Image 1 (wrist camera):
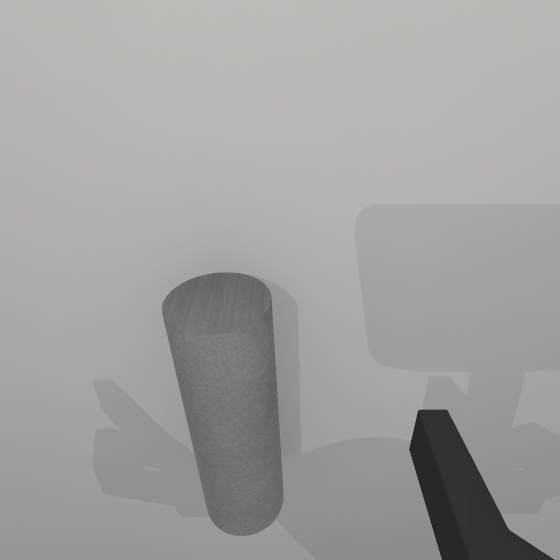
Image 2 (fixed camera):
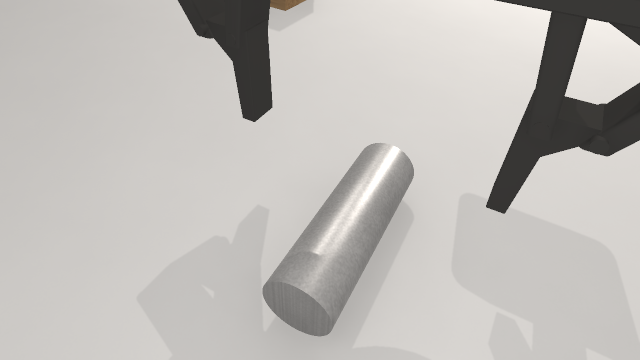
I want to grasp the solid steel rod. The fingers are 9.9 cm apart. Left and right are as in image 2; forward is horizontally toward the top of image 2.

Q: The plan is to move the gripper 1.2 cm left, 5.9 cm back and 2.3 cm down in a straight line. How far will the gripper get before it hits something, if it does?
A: All the way
